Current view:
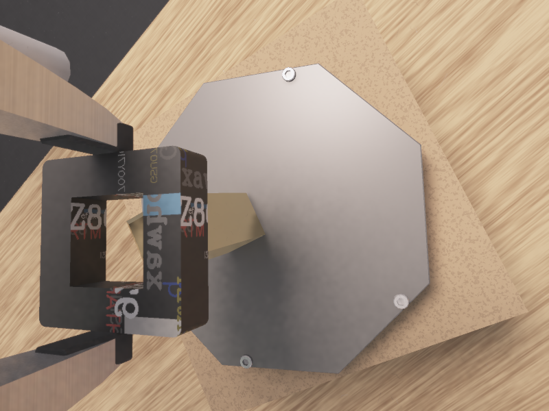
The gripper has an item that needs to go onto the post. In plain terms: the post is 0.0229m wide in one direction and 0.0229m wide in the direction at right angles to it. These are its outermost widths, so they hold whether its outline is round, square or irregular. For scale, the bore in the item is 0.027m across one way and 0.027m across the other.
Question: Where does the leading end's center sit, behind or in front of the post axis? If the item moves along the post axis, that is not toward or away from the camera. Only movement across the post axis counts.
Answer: behind
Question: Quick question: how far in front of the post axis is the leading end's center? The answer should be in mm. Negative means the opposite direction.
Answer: -1.0
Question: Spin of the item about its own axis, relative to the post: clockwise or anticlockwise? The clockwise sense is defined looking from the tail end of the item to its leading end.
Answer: clockwise
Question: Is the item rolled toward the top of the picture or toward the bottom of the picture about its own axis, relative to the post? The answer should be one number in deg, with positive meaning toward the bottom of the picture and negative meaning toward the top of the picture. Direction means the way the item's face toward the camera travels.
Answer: 23
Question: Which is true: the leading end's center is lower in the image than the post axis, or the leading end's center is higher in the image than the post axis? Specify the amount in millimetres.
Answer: 0.4 mm higher
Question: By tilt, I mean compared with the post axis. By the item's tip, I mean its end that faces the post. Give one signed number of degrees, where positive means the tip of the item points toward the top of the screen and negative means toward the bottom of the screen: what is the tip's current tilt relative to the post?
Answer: -5
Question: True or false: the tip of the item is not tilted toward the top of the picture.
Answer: True
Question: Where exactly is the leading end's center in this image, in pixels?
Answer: [138, 239]
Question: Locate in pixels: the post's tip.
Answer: [159, 237]
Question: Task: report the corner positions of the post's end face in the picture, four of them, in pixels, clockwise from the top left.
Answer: [128, 224], [169, 201], [191, 251], [149, 272]
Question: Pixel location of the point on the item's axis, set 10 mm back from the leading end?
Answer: [116, 240]
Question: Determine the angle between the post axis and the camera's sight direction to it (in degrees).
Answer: 36
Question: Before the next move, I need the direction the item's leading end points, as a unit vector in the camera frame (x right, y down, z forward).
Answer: [0.35, 0.06, 0.93]
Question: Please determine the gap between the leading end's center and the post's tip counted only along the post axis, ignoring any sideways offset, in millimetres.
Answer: 9.5
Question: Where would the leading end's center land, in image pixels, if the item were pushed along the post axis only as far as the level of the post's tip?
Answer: [156, 236]
